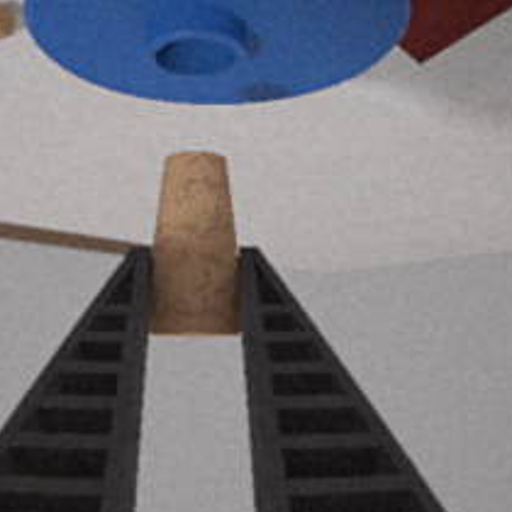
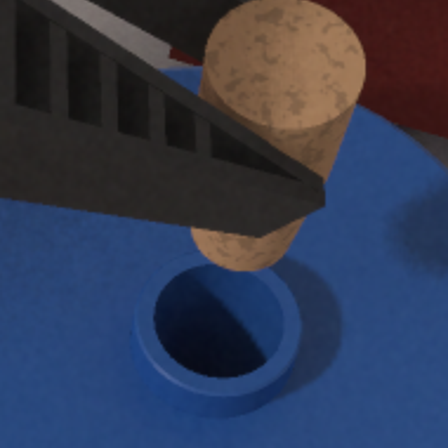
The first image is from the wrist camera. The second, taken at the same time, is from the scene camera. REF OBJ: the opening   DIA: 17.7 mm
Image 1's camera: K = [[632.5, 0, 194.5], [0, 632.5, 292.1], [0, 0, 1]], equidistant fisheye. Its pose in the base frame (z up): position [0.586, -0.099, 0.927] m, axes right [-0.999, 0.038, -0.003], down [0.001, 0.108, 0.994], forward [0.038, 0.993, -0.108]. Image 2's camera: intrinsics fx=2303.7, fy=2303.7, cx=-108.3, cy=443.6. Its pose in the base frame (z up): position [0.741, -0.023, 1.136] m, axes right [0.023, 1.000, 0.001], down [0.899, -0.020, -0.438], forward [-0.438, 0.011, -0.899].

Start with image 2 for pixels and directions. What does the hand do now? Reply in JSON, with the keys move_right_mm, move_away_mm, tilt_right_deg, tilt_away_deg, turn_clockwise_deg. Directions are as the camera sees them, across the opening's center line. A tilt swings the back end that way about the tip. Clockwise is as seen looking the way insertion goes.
{"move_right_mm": 0.2, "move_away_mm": -0.1, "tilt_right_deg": 0, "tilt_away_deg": 0, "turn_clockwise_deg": 0}
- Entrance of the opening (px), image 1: (195, 58)
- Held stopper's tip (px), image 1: (195, 161)
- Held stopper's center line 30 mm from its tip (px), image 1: (195, 306)
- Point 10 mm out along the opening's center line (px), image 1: (195, 99)
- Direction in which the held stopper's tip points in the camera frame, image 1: [0.00, -0.99, 0.11]
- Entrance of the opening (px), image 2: (218, 320)
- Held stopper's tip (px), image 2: (241, 227)
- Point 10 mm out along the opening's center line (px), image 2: (228, 283)
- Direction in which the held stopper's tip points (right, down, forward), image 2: [0.00, 0.44, 0.90]
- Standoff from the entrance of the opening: 23.9 mm
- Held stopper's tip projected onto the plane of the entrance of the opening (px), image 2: (217, 319)
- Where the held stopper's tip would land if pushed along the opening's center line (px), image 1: (195, 57)
